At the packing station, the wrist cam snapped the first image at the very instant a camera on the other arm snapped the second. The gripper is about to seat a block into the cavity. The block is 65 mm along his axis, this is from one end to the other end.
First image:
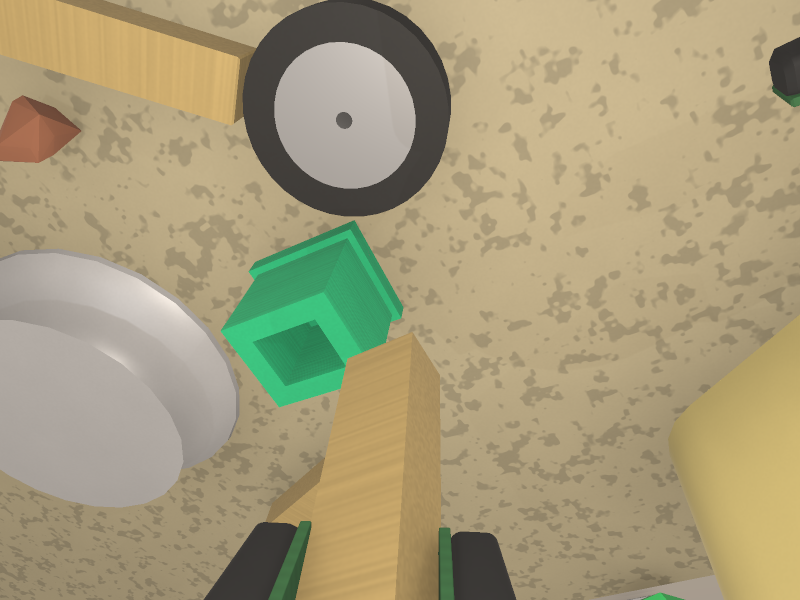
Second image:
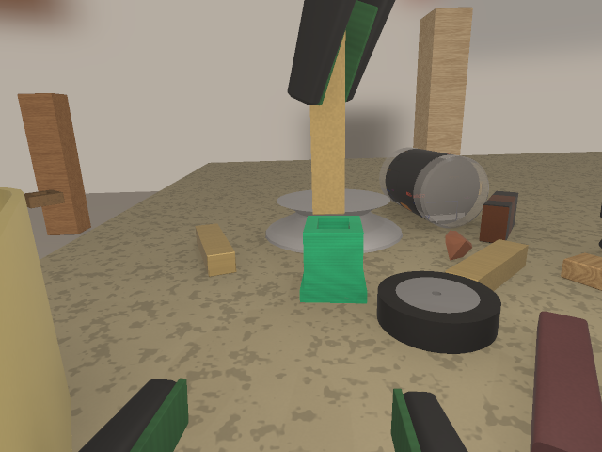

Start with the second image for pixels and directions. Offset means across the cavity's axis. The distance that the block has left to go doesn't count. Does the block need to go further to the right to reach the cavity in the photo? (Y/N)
Y

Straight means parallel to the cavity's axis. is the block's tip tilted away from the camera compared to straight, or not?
yes

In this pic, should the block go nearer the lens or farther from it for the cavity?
Farther

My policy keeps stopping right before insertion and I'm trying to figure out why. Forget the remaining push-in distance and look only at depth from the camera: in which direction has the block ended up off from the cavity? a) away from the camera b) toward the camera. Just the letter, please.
b

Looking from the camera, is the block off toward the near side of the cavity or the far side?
Near side
